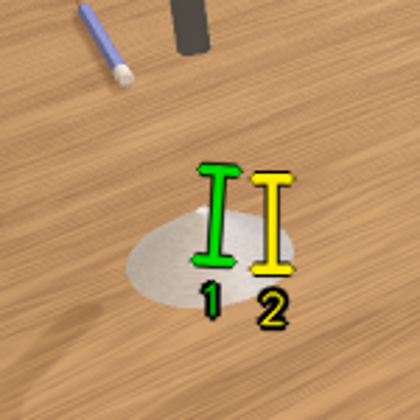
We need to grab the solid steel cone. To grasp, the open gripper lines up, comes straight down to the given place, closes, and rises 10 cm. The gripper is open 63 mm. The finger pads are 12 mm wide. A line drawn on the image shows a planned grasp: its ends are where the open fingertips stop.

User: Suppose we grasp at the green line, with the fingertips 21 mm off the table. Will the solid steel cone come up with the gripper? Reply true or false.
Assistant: false
